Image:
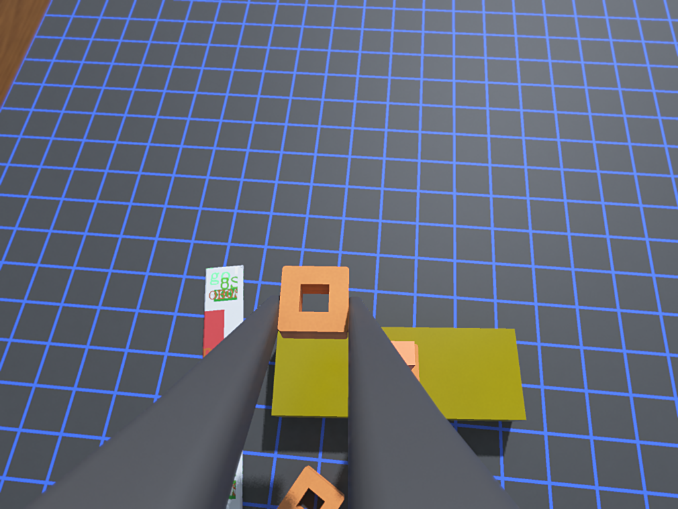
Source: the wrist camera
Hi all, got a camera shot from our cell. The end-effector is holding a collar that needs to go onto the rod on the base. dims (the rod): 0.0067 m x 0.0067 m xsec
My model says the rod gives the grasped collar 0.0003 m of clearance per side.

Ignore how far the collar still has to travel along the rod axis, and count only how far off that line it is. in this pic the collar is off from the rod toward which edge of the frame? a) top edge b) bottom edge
a

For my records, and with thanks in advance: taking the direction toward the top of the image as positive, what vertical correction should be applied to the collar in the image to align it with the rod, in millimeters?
-9.8 mm

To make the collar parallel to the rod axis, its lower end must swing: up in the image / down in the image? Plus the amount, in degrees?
2.8° up

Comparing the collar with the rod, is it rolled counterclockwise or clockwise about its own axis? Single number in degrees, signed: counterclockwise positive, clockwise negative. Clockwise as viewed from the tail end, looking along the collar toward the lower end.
0.2
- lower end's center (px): (316, 307)
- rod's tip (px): (403, 353)
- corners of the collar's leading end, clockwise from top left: (286, 276), (348, 277), (347, 339), (281, 338)
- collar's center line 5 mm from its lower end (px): (314, 301)
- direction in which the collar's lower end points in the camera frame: [0.00, 0.43, 0.90]
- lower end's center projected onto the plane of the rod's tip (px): (320, 320)
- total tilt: 3.1°
